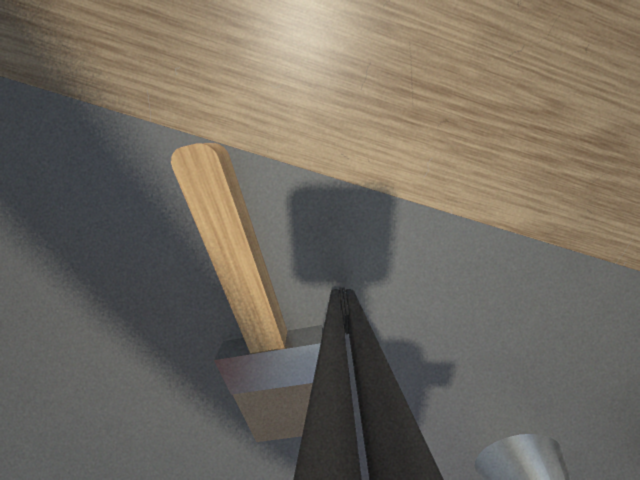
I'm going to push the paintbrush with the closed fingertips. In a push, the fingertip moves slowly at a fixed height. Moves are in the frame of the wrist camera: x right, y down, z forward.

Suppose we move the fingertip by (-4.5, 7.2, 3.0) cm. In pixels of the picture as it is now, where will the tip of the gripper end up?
(263, 403)

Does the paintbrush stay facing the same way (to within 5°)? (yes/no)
no
